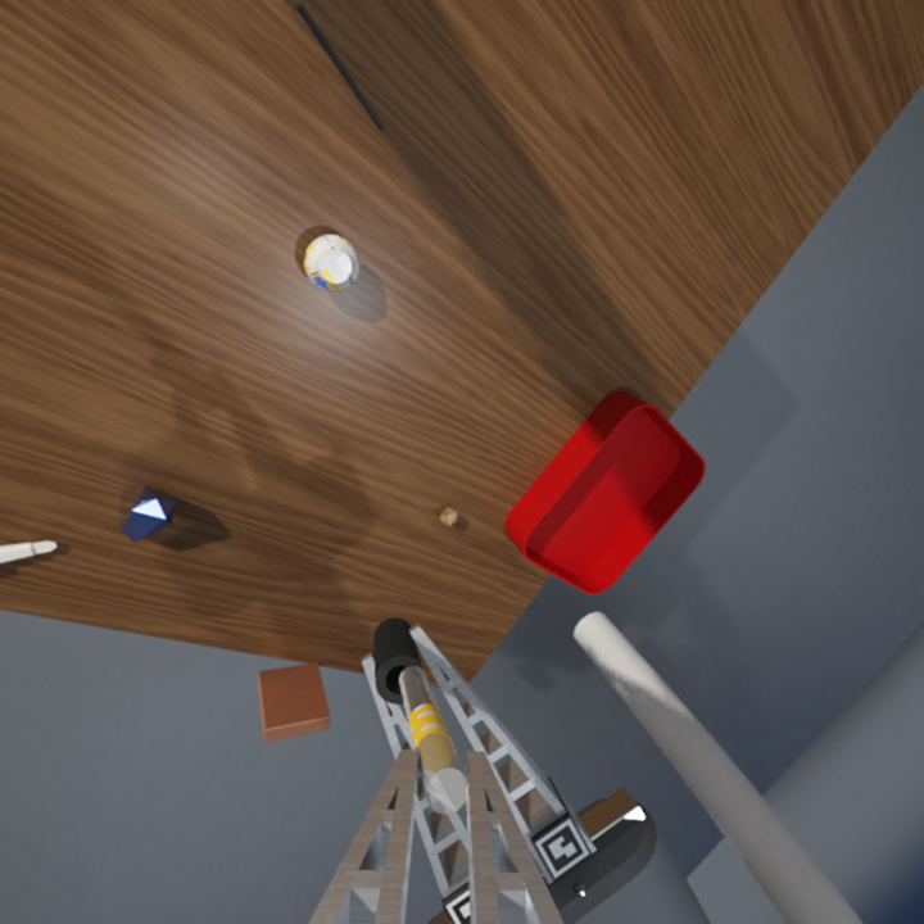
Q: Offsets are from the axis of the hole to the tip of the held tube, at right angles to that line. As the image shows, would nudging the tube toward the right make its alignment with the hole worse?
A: Yes
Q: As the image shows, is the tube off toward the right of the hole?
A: Yes
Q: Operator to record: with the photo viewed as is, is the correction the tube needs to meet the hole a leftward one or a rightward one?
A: Leftward
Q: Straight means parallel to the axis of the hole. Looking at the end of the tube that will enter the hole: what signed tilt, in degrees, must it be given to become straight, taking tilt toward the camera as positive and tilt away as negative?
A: 7°
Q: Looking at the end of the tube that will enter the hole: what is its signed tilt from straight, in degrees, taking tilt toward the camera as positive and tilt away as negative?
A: -7°
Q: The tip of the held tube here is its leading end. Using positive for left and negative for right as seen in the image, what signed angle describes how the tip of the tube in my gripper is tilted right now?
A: 2°
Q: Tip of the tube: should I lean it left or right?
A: Right.
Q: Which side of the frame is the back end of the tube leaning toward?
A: Right
